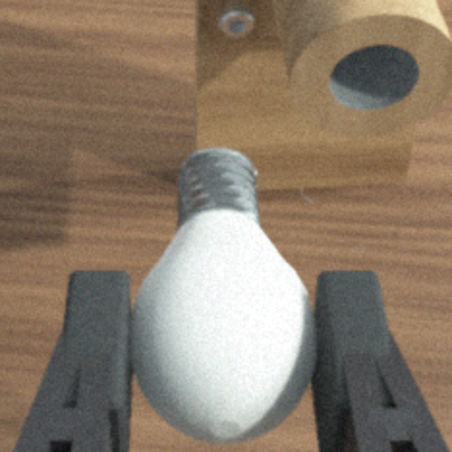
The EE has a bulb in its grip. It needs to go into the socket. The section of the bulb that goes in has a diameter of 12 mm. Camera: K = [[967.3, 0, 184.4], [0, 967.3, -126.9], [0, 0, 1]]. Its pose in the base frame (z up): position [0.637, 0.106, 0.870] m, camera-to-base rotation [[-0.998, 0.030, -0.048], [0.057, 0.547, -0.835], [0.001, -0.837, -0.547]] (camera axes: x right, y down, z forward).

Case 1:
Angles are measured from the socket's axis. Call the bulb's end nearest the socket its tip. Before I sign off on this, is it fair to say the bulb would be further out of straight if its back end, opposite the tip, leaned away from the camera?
No
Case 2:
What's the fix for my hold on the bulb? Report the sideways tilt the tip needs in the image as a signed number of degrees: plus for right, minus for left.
-3°
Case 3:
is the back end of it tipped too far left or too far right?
left
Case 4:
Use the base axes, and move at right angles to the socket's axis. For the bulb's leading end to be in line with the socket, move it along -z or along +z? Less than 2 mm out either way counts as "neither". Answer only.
+z
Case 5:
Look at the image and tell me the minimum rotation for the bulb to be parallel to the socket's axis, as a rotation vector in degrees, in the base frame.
[-2, 0, 3]
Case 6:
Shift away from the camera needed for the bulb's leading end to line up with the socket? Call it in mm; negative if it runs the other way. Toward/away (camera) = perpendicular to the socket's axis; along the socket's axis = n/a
-12
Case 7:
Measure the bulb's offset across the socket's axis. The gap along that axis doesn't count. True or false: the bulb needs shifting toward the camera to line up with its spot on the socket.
True
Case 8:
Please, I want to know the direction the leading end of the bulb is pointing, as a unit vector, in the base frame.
[-0.06, -1.00, -0.04]
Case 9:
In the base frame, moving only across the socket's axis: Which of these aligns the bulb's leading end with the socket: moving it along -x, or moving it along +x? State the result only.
-x
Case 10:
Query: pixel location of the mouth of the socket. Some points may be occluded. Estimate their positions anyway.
(374, 78)
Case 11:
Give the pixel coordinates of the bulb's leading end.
(216, 173)
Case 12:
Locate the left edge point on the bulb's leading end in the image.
(179, 178)
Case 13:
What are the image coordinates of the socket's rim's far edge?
(378, 109)
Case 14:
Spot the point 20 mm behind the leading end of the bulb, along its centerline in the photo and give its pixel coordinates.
(221, 291)
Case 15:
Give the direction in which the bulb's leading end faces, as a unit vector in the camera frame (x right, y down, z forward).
[0.00, -0.51, 0.86]
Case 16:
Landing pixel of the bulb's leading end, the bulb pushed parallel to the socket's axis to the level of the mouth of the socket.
(215, 164)
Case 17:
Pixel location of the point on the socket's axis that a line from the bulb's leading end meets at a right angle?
(376, 86)
